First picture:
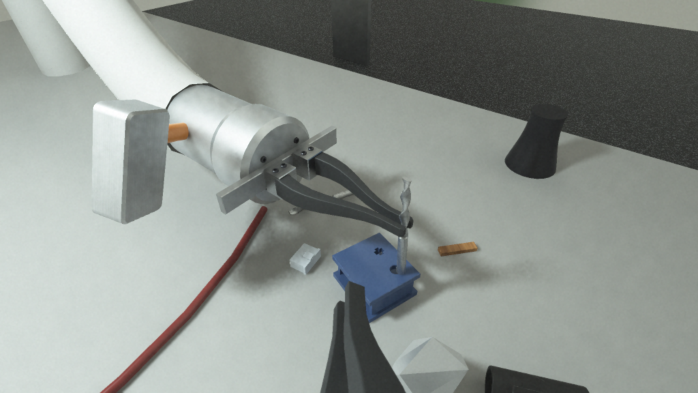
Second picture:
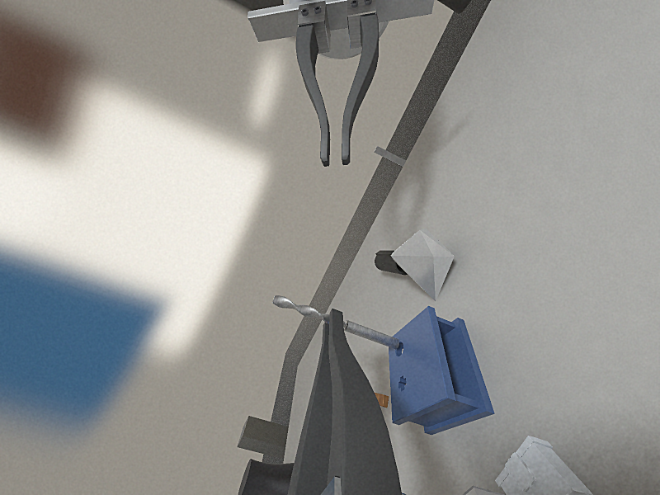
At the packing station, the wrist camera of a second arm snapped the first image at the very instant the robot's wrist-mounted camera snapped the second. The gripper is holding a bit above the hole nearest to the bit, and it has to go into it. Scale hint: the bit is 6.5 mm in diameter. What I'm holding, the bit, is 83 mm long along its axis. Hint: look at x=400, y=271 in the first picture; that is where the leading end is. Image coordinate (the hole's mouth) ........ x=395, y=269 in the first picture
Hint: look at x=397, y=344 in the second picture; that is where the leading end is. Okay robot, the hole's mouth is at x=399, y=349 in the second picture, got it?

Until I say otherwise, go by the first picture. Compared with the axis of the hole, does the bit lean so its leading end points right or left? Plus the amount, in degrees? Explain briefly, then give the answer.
Leading end at x=400, y=271
50 mm back along its center line: x=404, y=221
If it were straight, that would be at x=407, y=221
The difference has a component of 3.1 px left
At about 1.6 px/mm, that's 3.1 / 1.6 = 1.9 mm
Its rear end leans asin(1.9 / 50) = 2° that way, so its leading end points right
=> right, 2°
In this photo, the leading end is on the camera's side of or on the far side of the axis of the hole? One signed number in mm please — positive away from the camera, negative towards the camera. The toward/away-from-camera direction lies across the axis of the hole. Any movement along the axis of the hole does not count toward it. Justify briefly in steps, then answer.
The first picture: leading end at x=400, y=271, hole at x=395, y=269
The second picture: leading end at x=397, y=344, hole at x=399, y=349
Let g be the gap along the axis, d the offset away from the first picture's camera, and s the offset to the right in the first picture
s ≈ 3.7 mm
In the first picture it looks -1.3 mm out along the axis: 0.64 g + 0.77 d - 0.01 s = -1.3
In the second picture it looks -2.4 mm across the axis (down is positive): 0.99 d - 0.15 s = -2.4
Solving: g = 0.3 mm, d = -1.9 mm
=> -1.9
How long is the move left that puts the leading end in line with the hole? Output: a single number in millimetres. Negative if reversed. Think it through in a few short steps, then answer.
Leading end at x=400, y=271, hole at x=395, y=269
Gap along the axis ≈ 0.3 mm
Pushed straight in, it lands at x=400, y=272
Its miss has a component of 5.2 px right
Scale that way ≈ 1.4 px/mm
Offset = 5.2 / 1.4 = 3.7 mm
=> 3.7
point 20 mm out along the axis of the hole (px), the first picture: x=397, y=250
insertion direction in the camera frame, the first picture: [0.01, 0.77, 0.64]
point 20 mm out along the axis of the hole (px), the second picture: x=370, y=338
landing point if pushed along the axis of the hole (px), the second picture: x=397, y=344
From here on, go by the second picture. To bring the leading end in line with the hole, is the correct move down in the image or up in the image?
down
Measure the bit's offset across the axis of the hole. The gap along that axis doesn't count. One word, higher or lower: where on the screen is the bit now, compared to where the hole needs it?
higher
